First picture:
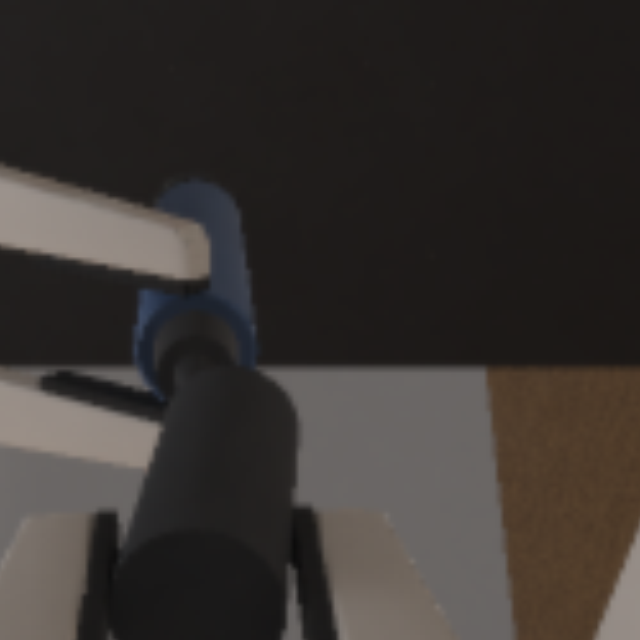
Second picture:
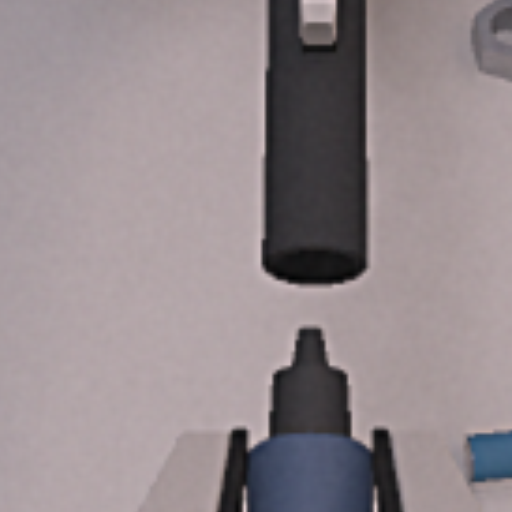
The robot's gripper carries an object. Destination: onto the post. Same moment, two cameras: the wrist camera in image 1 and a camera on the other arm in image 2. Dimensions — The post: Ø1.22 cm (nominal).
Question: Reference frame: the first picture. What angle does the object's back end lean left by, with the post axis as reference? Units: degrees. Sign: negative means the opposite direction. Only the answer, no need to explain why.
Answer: +5
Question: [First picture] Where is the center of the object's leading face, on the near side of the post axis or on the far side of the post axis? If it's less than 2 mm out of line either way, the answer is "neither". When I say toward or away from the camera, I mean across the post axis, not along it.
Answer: neither
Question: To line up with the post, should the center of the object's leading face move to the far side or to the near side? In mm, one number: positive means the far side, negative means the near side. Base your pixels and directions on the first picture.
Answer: -0.9
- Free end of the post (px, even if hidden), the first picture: [196, 391]
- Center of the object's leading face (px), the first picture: [231, 428]
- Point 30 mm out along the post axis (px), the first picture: [196, 471]
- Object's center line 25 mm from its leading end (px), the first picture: [217, 505]
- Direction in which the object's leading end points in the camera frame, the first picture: [0.07, -0.31, 0.95]
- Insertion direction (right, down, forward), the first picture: [-0.02, -0.30, 0.95]
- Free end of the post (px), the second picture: [310, 331]
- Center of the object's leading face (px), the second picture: [315, 267]
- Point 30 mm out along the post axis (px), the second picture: [310, 159]
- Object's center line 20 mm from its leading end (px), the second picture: [315, 152]
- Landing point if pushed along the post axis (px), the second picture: [315, 343]
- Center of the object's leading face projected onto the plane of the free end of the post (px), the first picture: [229, 396]
